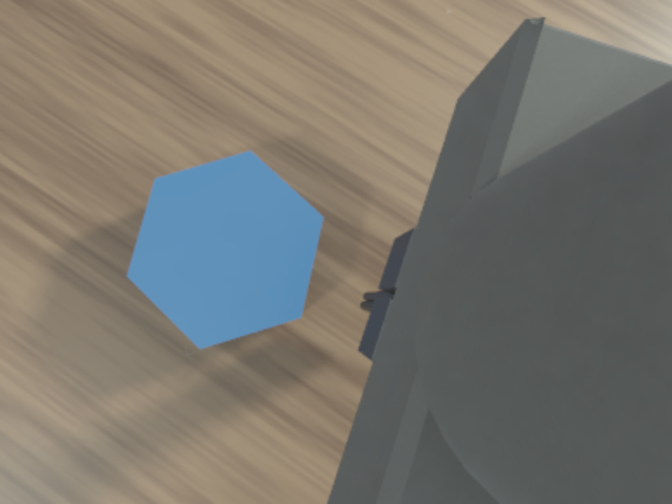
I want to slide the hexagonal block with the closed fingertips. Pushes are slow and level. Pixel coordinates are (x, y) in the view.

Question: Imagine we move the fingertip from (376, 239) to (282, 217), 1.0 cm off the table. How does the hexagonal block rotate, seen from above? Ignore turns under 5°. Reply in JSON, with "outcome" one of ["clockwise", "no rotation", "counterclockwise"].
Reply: {"outcome": "counterclockwise"}

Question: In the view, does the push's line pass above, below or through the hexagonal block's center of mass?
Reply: Above it

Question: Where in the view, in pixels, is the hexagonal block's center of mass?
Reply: (230, 250)

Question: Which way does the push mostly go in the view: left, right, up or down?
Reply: left
